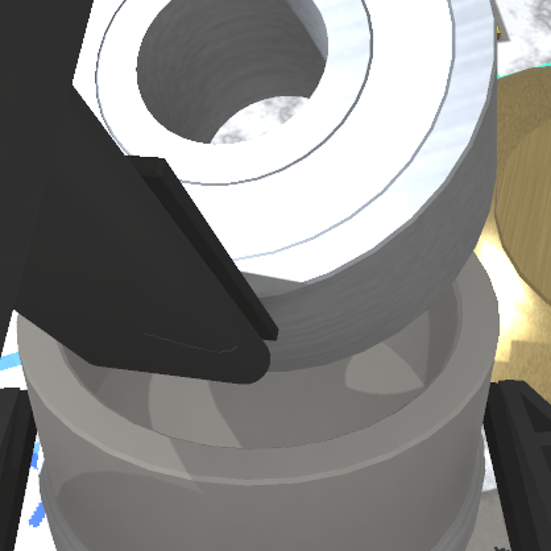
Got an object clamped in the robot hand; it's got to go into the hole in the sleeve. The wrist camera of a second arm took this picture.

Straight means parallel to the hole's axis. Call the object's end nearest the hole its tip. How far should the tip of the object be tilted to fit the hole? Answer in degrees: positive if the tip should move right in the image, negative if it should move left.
-12°

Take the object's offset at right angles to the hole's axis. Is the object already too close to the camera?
No

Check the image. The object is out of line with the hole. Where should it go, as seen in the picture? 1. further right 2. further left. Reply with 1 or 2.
2

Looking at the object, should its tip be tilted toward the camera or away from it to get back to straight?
toward
